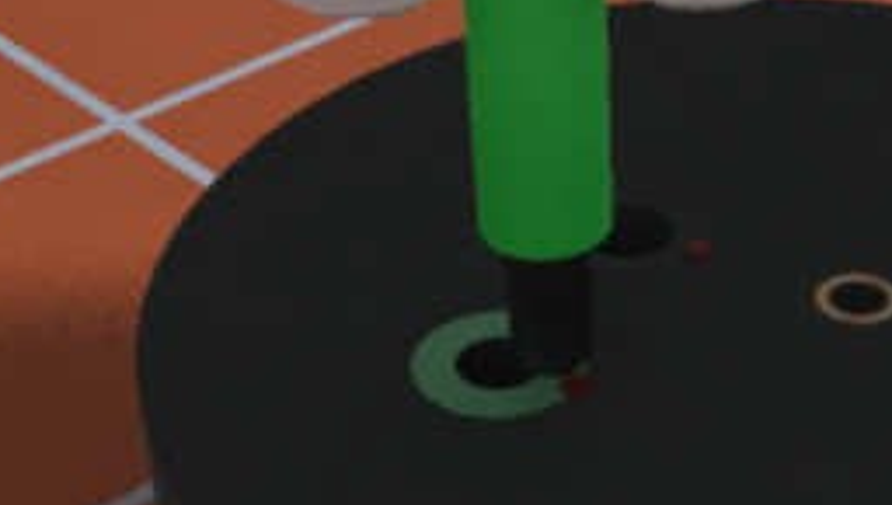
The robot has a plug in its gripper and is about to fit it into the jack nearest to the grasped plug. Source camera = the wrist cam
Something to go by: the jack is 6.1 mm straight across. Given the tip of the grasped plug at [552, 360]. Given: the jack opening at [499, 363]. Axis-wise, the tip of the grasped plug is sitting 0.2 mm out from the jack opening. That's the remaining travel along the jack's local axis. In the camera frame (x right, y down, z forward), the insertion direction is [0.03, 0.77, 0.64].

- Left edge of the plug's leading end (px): [523, 361]
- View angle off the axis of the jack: 53.5°
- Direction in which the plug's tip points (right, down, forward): [0.05, 0.77, 0.64]
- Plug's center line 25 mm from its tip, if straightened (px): [543, 25]
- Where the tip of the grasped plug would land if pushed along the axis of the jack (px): [552, 362]

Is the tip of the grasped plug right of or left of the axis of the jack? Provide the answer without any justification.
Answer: Right

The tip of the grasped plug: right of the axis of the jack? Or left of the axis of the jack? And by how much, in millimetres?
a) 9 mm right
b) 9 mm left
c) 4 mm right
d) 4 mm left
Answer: c
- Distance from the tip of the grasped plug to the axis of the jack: 4 mm
